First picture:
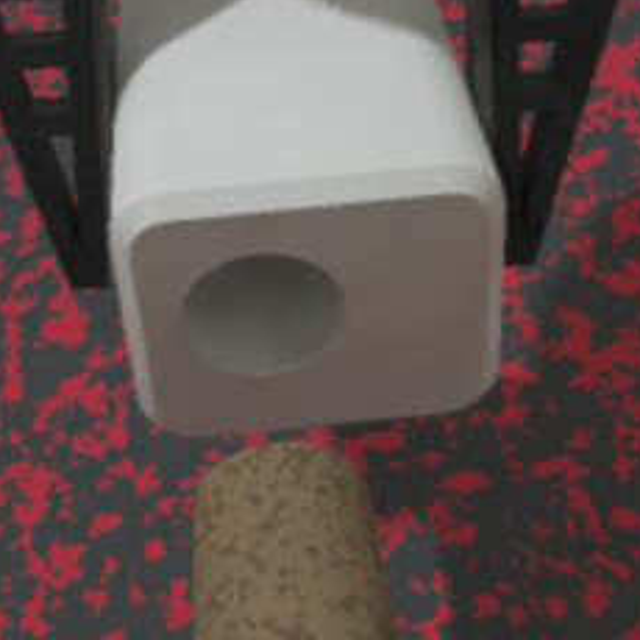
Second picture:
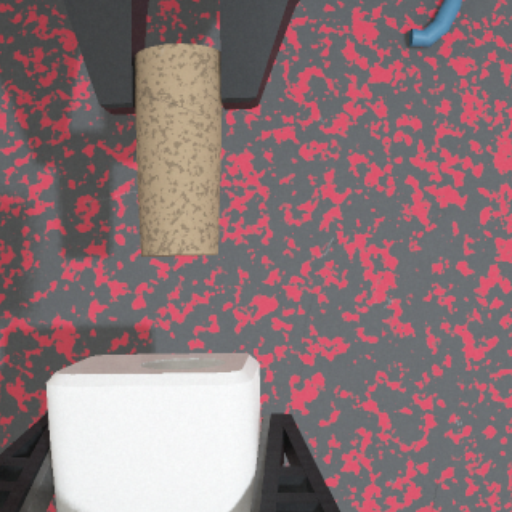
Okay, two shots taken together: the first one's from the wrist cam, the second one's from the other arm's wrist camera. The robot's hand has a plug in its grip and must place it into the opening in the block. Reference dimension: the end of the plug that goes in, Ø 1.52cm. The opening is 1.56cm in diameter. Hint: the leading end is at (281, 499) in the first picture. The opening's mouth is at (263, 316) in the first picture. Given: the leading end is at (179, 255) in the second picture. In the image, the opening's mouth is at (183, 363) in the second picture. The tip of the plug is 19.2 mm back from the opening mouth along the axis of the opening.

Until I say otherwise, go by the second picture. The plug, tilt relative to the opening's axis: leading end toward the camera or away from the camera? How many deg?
0°
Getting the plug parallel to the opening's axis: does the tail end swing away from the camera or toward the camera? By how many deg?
0°
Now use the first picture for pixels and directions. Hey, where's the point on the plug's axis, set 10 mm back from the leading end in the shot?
(293, 622)
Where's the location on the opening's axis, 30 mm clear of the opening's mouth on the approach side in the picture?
(294, 633)
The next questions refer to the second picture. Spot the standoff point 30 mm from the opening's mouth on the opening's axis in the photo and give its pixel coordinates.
(179, 194)
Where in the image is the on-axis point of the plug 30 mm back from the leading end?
(179, 89)
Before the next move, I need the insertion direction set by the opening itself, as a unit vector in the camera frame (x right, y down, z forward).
[0.02, 1.00, 0.06]
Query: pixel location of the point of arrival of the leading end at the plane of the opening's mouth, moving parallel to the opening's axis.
(183, 363)
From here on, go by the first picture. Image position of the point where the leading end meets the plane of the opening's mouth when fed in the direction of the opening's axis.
(263, 315)
